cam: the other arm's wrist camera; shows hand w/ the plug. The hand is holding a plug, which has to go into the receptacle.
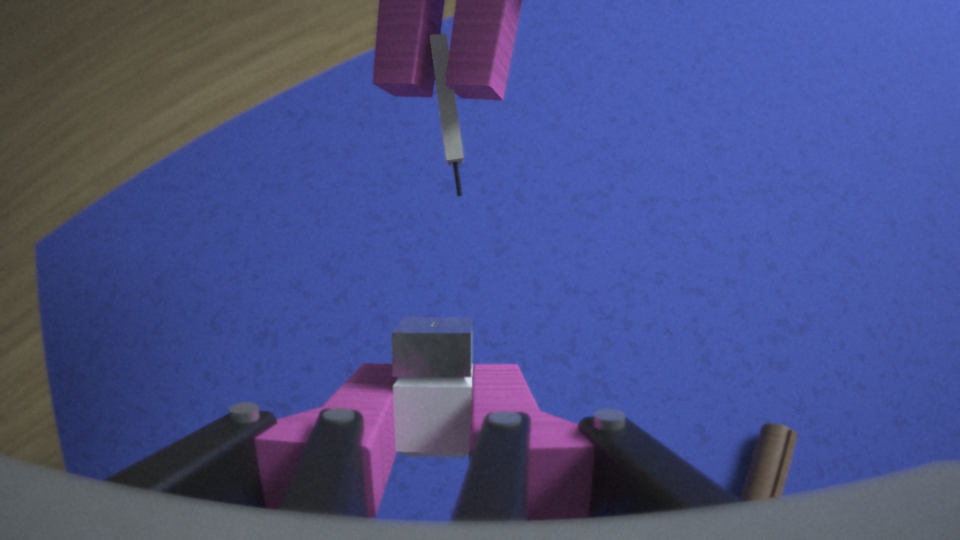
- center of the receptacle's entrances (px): (434,324)
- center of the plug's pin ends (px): (459,195)
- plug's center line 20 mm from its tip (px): (446,102)
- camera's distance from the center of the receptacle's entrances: 10.1 cm
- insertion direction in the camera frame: [0.00, 1.00, 0.08]
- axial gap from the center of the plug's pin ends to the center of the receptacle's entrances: 24.5 mm
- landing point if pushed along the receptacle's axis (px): (459,314)
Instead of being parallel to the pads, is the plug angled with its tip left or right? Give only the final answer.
right
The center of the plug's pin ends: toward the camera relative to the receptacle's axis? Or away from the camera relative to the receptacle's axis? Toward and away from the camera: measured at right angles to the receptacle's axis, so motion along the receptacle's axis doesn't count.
away
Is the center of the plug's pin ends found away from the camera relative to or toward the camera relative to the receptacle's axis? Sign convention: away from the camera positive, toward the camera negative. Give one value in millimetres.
11.8
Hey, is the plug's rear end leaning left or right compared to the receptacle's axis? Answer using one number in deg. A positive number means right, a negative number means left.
-8
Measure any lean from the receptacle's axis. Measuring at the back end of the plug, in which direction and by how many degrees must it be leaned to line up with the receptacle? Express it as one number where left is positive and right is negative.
-8°
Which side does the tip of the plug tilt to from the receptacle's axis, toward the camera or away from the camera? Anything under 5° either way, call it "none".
none
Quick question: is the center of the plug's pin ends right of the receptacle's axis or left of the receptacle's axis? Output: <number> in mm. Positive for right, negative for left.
4.9
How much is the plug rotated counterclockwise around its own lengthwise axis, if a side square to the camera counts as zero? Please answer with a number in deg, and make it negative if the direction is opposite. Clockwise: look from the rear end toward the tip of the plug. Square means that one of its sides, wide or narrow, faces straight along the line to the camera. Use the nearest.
2
